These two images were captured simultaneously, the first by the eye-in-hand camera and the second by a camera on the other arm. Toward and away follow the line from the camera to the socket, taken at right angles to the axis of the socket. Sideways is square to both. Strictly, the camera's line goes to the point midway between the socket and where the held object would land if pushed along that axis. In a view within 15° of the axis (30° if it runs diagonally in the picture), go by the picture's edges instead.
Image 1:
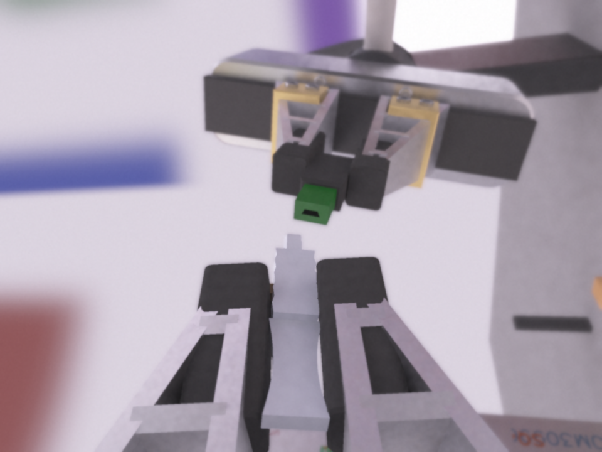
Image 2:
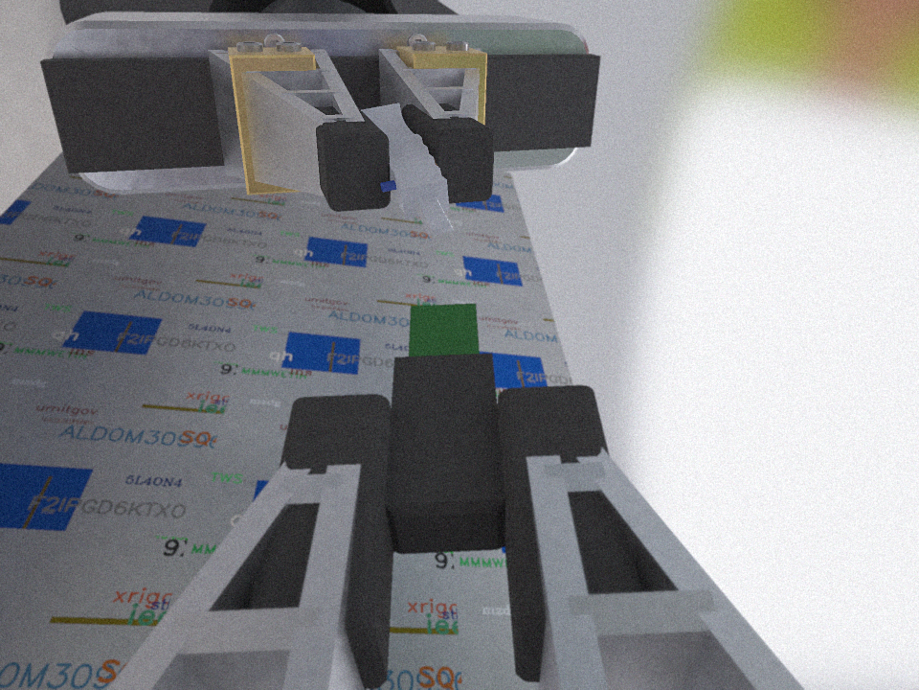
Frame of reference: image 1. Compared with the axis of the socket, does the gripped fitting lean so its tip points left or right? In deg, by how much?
14° left
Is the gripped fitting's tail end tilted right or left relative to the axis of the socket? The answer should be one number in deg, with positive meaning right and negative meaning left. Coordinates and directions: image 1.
14
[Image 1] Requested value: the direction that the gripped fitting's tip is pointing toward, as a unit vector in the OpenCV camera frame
[-0.02, -0.49, 0.87]
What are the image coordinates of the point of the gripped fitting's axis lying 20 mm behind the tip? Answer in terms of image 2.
[410, 170]
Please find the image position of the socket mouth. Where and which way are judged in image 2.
[444, 320]
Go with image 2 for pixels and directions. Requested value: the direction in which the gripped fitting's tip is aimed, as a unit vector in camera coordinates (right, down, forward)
[0.29, 0.64, -0.71]
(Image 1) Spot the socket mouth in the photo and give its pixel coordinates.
[310, 213]
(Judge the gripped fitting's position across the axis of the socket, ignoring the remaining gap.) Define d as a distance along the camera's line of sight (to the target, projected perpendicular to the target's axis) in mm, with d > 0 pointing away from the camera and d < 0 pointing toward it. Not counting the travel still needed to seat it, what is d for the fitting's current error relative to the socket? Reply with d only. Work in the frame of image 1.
-3.0
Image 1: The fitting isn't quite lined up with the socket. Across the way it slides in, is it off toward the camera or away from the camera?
toward
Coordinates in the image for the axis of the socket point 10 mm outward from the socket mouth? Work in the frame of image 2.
[443, 276]
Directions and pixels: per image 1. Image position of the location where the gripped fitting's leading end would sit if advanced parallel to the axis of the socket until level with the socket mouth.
[312, 201]
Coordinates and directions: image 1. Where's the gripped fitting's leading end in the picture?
[293, 235]
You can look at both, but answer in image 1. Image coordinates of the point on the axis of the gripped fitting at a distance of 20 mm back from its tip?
[294, 294]
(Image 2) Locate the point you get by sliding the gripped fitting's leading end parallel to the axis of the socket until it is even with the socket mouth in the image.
[442, 302]
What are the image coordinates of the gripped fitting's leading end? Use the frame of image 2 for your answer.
[441, 230]
